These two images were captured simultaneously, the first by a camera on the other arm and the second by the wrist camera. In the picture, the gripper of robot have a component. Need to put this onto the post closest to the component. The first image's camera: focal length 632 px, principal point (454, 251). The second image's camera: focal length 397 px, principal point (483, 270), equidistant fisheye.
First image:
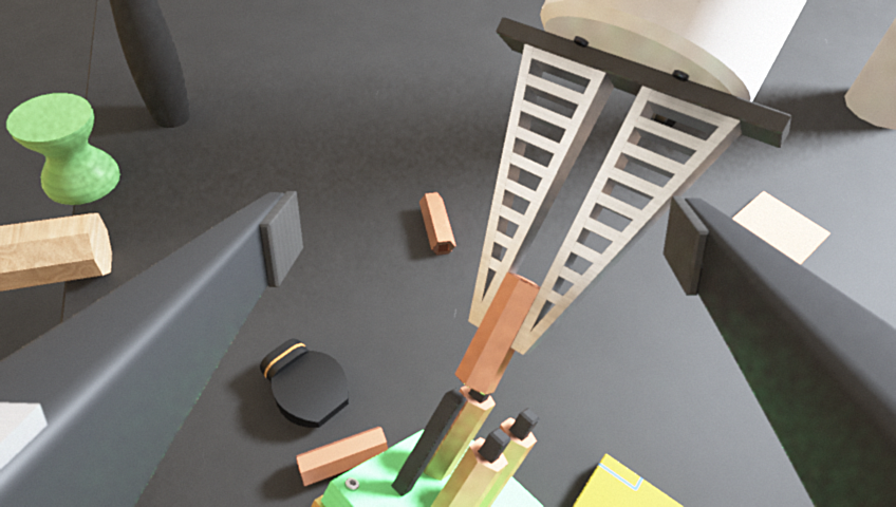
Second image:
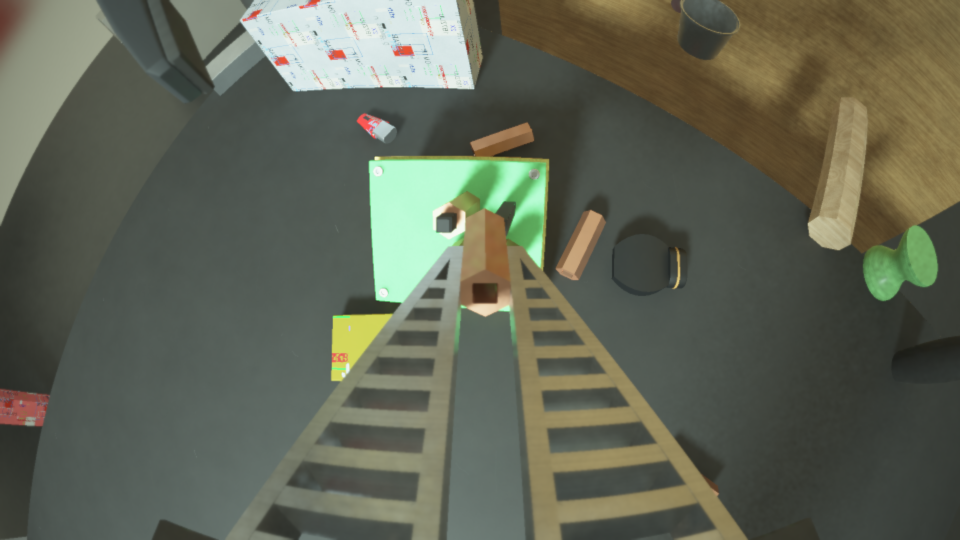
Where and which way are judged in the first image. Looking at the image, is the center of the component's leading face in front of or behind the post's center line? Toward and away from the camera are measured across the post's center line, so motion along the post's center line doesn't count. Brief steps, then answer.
The first image: leading end at (473, 384), post at (457, 394)
The second image: leading end at (484, 227), post at (498, 228)
Let g be the gap along the axis, d the offset away from the first image's camera, and s the offset to the right in the first image
s ≈ 3.0 mm
In the first image it looks 6.0 mm out along the axis: 0.84 g + 0.54 d = 6.0
In the second image it looks -4.2 mm across the axis (right is positive): 0.69 d - 0.73 s = -4.2
Solving: g = 9.0 mm, d = -2.9 mm
Answer: in front

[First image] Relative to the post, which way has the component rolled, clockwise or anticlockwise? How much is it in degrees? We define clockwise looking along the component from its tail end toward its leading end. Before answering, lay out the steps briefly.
Across its leading end, its midline runs from (459, 374) to (489, 394)
Matched to the post, that would run from (459, 374) to (489, 394)
So it's rolled about 0°
Answer: 0°

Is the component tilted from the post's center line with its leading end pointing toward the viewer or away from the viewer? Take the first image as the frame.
toward
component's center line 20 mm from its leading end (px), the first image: (500, 332)
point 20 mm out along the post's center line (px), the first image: (483, 351)
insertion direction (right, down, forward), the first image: [-0.44, 0.82, 0.37]
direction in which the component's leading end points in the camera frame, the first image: [-0.44, 0.89, 0.10]
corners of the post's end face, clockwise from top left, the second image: (491, 220), (505, 221), (505, 235), (491, 234)
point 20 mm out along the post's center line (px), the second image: (491, 241)
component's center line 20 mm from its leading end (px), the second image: (485, 256)
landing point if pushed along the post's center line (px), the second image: (488, 222)
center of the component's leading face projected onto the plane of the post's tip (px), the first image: (462, 403)

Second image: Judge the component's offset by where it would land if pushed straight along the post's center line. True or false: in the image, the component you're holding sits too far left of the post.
True

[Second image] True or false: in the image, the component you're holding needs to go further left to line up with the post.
False
